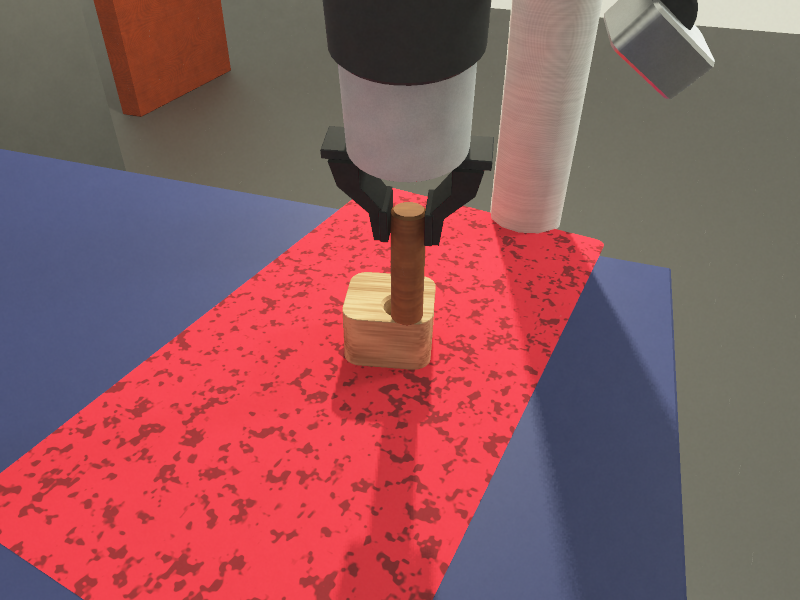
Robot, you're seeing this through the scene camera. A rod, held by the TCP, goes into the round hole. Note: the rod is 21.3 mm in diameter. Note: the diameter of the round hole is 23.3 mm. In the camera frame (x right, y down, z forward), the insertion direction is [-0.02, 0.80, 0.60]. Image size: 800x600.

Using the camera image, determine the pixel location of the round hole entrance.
(400, 304)
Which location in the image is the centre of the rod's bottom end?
(406, 316)
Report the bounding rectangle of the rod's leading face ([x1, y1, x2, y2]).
[393, 308, 420, 325]
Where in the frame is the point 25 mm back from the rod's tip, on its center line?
(407, 286)
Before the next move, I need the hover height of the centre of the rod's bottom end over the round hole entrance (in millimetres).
1.8
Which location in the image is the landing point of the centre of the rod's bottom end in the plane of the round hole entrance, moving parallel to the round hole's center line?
(406, 318)
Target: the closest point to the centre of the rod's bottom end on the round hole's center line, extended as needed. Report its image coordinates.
(400, 302)
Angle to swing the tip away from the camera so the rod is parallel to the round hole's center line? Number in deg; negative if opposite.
-1
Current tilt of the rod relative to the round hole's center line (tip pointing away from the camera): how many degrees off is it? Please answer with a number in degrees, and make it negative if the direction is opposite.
1
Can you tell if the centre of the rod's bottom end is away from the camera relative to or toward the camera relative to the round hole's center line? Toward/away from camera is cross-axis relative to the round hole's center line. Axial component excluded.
toward
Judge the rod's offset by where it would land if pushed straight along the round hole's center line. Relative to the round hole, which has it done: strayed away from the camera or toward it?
toward
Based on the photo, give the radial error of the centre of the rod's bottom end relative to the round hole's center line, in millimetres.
16.0
